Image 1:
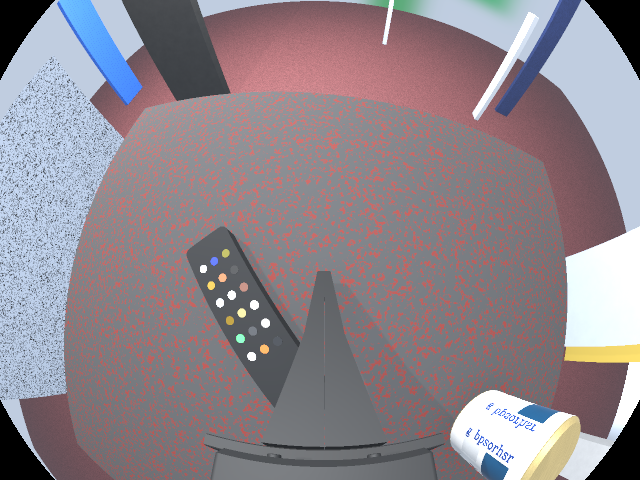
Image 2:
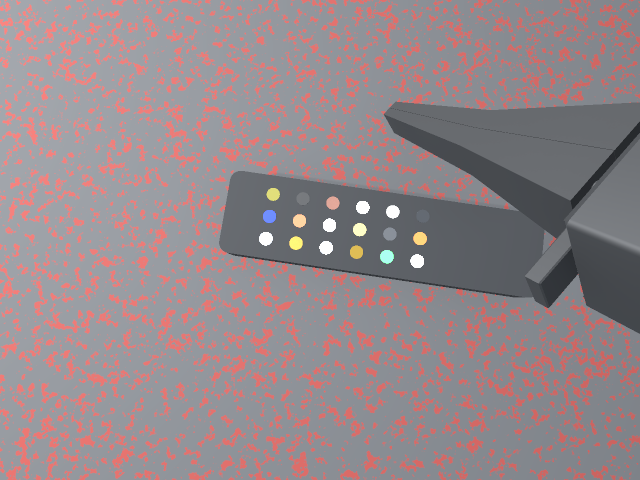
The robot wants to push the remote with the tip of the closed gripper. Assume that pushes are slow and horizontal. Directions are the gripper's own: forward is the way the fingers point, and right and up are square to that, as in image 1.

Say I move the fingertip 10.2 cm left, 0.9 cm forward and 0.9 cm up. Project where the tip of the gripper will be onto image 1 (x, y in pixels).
[206, 260]

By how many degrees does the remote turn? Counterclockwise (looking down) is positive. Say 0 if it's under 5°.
26

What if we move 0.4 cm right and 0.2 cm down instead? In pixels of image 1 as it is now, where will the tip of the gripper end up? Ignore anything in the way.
[329, 278]
